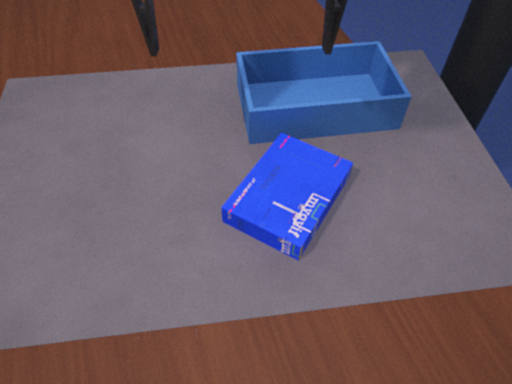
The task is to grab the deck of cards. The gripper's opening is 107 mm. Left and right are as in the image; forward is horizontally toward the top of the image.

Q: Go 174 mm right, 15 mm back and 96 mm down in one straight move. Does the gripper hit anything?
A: No.
